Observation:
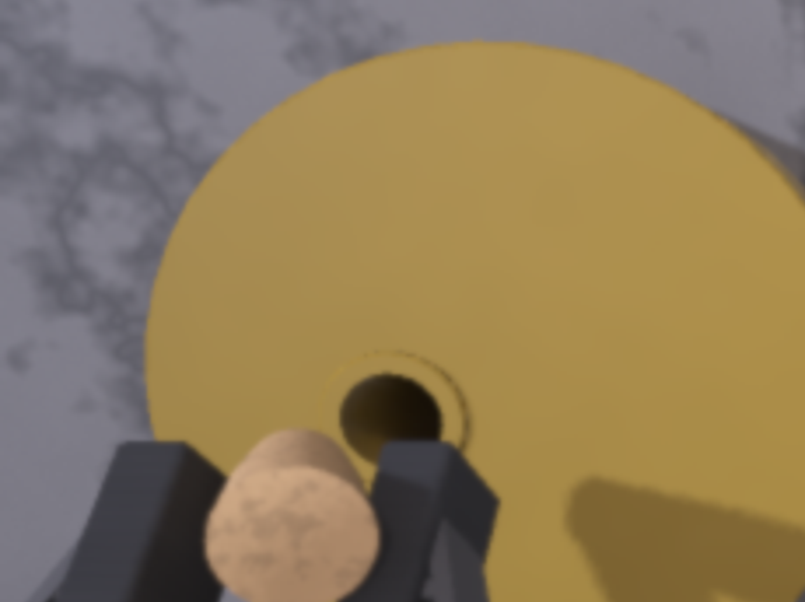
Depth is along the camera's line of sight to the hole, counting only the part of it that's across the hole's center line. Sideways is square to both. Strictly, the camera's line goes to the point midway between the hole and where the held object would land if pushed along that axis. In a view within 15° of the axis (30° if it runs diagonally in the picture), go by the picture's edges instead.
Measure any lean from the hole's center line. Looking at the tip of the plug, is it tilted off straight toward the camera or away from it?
Away

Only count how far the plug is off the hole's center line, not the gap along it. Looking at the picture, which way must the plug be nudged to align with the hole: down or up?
Up

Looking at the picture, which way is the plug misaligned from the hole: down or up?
Down
